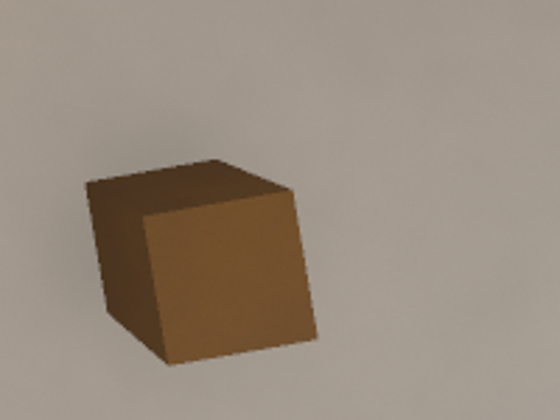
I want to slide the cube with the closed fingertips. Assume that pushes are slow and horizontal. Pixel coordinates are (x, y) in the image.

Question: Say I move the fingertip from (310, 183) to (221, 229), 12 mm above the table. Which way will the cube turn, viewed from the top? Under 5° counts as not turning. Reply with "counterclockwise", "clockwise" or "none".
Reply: none
